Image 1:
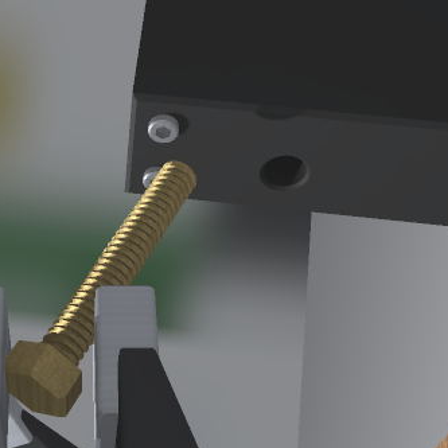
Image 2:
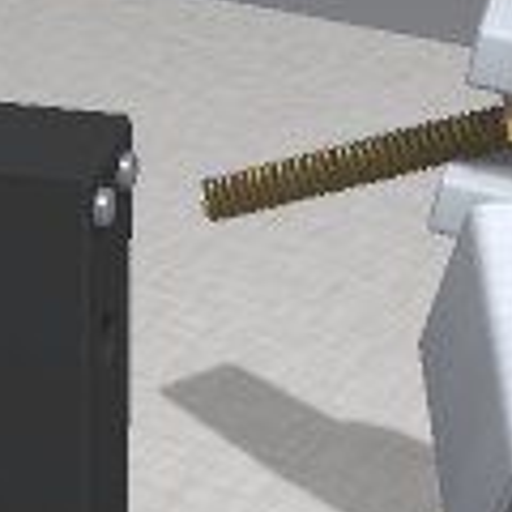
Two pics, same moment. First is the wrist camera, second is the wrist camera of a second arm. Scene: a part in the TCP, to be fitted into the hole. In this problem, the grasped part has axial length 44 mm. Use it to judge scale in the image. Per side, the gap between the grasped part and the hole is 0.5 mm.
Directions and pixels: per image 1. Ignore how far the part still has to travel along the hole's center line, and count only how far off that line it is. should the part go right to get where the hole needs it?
yes
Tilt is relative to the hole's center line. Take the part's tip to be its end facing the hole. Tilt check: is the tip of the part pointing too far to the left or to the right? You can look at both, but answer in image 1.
right
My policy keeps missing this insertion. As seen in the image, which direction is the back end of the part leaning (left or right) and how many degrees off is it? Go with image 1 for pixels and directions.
Left, 21 degrees
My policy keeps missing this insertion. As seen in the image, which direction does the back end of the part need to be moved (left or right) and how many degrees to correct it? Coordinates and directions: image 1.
Right, 21 degrees
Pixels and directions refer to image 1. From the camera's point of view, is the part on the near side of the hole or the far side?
The near side.
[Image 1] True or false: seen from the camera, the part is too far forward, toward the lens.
True
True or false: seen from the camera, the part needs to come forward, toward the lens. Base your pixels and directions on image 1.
False
